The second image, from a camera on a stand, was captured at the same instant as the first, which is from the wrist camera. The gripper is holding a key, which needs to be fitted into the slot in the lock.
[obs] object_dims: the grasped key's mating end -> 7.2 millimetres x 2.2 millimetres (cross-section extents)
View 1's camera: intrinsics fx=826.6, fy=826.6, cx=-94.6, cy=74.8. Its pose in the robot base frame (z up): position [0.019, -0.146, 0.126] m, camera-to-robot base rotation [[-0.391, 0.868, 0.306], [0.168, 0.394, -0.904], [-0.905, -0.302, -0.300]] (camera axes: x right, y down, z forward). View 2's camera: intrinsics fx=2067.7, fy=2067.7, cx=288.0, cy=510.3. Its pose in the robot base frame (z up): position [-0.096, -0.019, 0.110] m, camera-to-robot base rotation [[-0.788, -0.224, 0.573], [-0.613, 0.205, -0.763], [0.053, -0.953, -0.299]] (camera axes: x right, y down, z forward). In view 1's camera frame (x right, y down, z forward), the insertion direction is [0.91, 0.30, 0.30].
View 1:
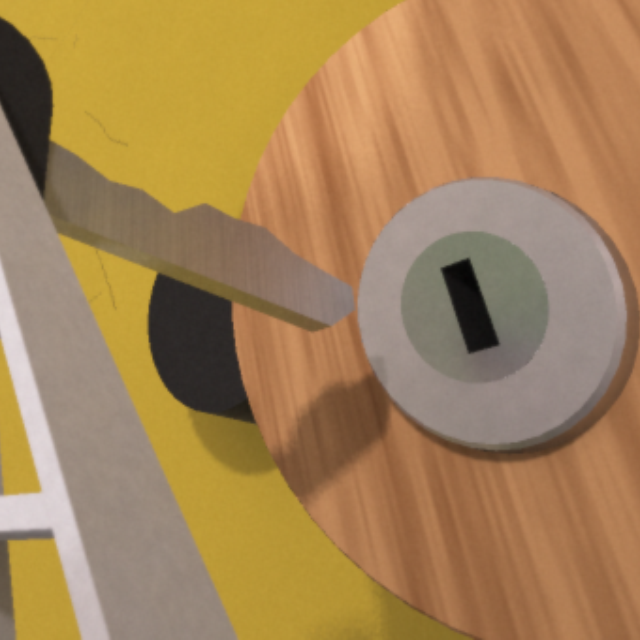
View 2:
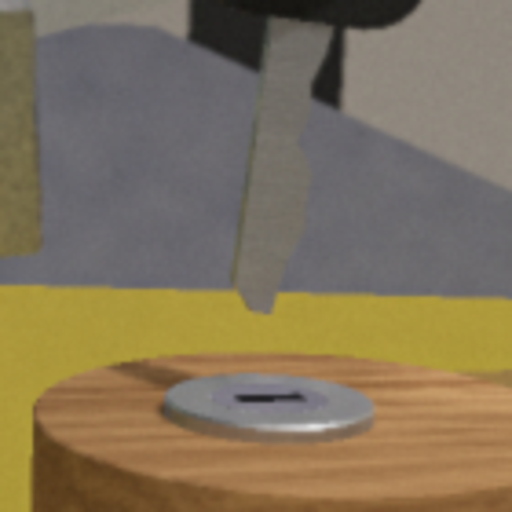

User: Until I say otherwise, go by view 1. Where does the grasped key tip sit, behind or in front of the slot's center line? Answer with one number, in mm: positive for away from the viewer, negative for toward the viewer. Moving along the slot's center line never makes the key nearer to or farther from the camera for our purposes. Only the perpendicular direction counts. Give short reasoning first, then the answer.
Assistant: View 1: tip at [344, 301], slot at [469, 304]
View 2: tip at [259, 311], slot at [270, 398]
Let g be the gap along the axis, d the offset away from view 1's camera, and s the offset downward in view 1
s ≈ 2.9 mm
In view 1 it looks 8.9 mm out along the axis: 0.59 g + 0.81 d - 0.02 s = 8.9
In view 2 it looks 9.6 mm out along the axis: 0.97 g + 0.24 d + 0.06 s = 9.6
Solving: g = 8.5 mm, d = 4.9 mm
Answer: 4.9
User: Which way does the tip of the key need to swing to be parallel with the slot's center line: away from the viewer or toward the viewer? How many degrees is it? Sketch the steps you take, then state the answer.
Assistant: If it were straight, the key would be seen about 42° from end-on
It's seen about 47° from end-on
Its back end leans 47 - 42 = 5° away from the viewer, so its tip points toward the viewer
Answer: Away, 5 degrees
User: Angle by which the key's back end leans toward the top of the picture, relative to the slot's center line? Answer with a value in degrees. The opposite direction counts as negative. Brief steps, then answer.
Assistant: Tip at [344, 301]
30 mm back along its center line: [58, 185]
If it were straight, that would be at [62, 218]
The difference has a component of 29.8 px toward the top of the picture
At about 12.4 px/mm, that's 29.8 / 12.4 = 2.4 mm
Its back end leans asin(2.4 / 30) = 5° that way, so its tip points toward the bottom of the picture
Answer: 5
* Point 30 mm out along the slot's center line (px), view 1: [197, 220]
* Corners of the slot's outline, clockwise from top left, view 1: [440, 268], [469, 257], [500, 345], [468, 354]
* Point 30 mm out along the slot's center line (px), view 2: [284, 125]
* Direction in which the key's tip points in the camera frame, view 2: [-0.15, 0.96, 0.24]
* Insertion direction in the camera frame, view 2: [-0.05, 0.95, 0.30]
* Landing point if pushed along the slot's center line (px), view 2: [255, 385]
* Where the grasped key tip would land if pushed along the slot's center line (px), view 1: [412, 321]
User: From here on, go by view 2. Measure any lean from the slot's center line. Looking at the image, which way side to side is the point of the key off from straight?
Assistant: Left
